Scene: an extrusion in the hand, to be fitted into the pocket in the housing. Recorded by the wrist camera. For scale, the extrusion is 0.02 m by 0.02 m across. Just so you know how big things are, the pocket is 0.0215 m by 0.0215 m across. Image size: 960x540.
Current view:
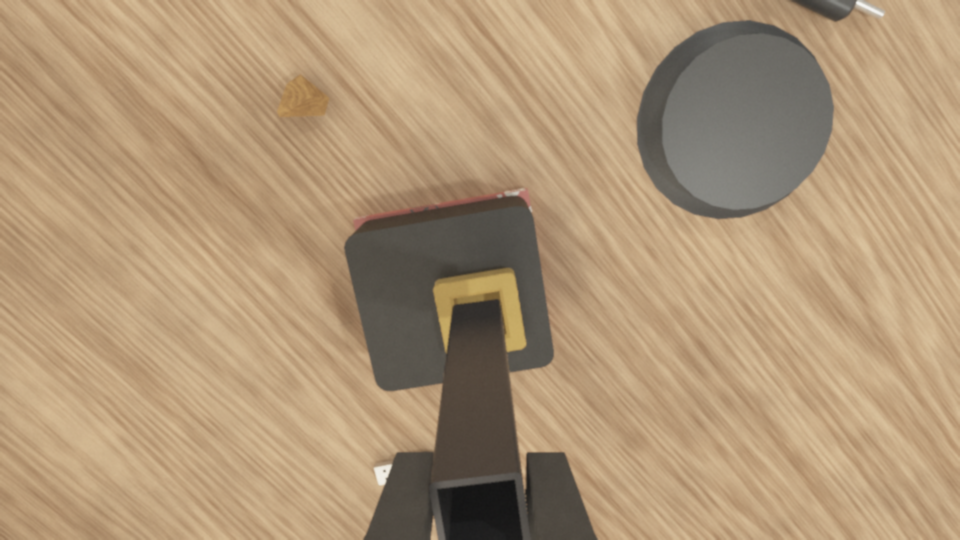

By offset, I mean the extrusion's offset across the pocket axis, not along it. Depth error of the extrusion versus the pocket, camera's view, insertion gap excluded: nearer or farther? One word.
nearer

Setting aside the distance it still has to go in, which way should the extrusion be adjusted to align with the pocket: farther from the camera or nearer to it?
Farther

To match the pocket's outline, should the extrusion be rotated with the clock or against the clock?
against

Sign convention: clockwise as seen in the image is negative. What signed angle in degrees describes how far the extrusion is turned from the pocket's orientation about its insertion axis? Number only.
-2

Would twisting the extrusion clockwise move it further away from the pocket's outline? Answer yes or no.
Yes

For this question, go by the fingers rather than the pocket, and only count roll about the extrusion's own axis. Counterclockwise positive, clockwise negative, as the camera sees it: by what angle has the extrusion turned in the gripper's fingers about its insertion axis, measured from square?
8°
